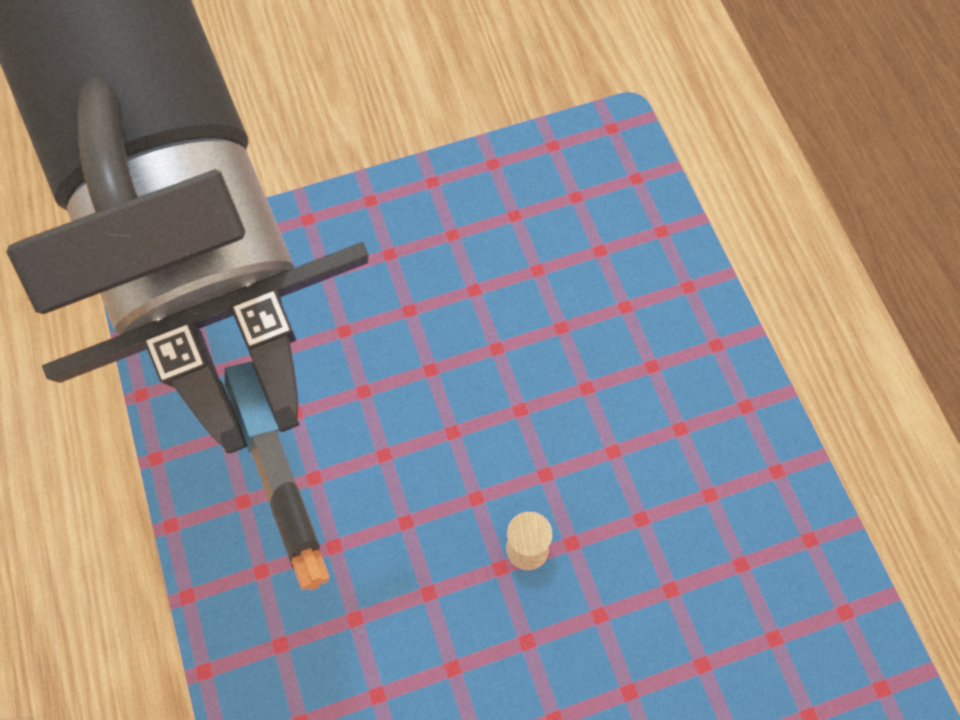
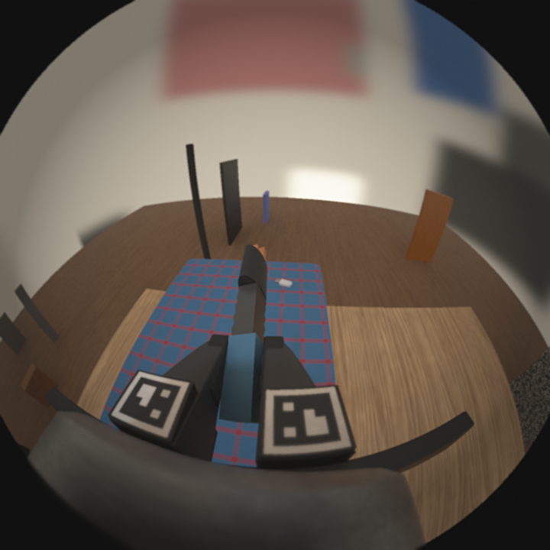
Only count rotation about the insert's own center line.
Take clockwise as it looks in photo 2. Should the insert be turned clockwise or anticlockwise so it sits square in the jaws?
Clockwise
